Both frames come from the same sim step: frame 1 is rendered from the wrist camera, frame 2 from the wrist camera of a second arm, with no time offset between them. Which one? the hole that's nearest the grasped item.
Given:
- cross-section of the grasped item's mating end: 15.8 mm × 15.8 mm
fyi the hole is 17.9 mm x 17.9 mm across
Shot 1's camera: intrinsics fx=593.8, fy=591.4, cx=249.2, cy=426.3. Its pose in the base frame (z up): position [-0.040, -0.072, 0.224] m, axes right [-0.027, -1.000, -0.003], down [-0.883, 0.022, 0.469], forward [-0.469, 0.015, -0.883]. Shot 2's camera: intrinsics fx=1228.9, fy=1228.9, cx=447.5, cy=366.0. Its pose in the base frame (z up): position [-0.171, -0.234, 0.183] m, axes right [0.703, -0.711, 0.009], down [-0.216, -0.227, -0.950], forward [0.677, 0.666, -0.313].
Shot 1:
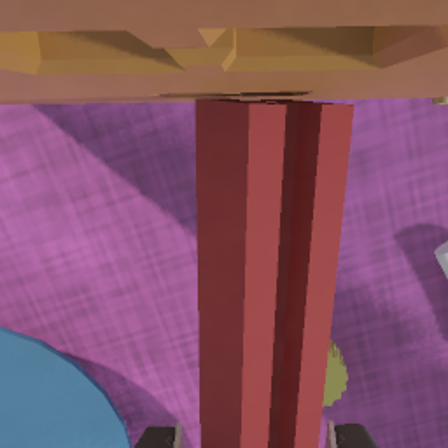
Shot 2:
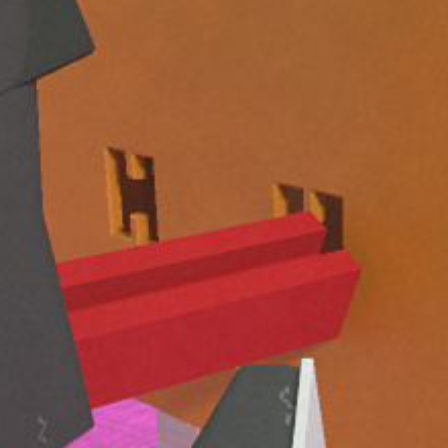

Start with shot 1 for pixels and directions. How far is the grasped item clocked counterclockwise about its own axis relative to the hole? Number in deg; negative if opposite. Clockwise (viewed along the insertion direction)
-29
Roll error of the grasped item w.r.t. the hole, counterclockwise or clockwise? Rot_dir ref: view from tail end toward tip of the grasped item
clockwise
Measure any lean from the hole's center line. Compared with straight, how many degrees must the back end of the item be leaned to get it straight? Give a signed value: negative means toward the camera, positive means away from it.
-3°
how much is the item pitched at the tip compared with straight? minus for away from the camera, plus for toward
+3°
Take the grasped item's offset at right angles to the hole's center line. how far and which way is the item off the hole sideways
5.2 mm right
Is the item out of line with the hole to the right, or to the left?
right
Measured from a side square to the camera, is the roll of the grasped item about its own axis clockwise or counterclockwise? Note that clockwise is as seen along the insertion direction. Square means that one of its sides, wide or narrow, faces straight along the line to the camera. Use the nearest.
clockwise
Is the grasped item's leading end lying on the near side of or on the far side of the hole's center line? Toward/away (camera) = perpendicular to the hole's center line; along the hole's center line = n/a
far side
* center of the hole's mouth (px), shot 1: [232, 94]
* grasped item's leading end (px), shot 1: [272, 101]
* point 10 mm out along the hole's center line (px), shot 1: [234, 178]
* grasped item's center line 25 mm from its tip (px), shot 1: [264, 282]
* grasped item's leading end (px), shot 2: [324, 274]
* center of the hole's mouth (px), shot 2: [308, 243]
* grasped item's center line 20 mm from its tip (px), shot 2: [224, 299]
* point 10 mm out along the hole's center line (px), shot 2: [261, 251]
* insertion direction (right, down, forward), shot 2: [0.71, -0.21, 0.67]
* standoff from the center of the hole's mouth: 0.8 mm
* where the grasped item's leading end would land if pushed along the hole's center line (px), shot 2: [327, 273]
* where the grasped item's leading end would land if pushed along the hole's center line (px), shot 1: [272, 95]
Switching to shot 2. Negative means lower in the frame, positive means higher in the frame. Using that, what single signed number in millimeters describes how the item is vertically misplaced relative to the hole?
-5.8 mm
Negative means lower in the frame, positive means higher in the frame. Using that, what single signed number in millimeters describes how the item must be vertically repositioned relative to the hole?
+5.8 mm
